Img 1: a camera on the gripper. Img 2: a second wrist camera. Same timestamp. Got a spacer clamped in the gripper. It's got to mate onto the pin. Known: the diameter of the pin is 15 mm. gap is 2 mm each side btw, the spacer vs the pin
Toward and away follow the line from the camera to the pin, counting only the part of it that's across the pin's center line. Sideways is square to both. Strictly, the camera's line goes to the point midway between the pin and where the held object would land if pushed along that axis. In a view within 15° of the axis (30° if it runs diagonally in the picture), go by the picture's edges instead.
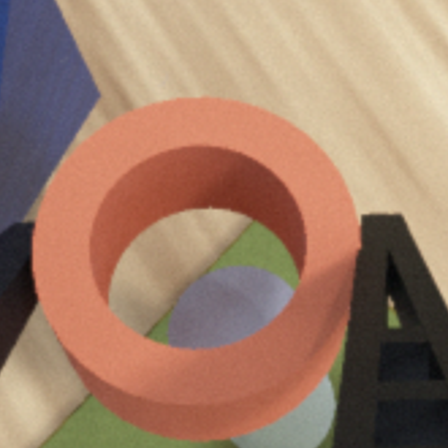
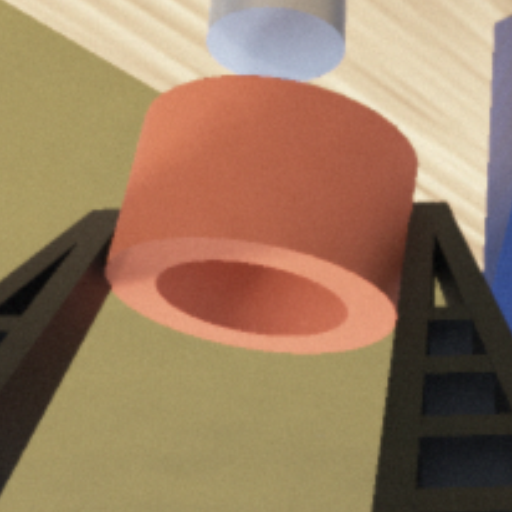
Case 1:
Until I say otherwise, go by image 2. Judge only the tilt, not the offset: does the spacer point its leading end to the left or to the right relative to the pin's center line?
Right
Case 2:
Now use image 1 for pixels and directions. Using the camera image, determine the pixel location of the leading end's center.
(205, 298)
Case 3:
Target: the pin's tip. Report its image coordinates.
(237, 331)
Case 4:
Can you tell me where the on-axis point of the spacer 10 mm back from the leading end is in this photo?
(202, 268)
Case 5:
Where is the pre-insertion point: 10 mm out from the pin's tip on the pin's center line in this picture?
(223, 307)
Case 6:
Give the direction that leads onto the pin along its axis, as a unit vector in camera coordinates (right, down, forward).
[-0.01, 0.36, 0.93]
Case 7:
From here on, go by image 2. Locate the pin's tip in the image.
(276, 46)
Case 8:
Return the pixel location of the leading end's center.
(283, 147)
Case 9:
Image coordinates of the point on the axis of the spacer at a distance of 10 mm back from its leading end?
(266, 233)
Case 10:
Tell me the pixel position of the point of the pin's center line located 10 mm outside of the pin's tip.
(271, 126)
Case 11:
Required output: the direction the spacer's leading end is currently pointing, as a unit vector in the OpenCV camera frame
[0.10, -0.87, 0.48]
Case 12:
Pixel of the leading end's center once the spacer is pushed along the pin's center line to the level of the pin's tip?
(289, 48)
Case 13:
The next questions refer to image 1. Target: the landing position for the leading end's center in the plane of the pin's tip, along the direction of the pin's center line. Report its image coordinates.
(224, 329)
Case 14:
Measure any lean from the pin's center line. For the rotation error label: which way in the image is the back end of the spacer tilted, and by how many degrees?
Right, 6°
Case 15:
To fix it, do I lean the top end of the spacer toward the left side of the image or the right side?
Left side
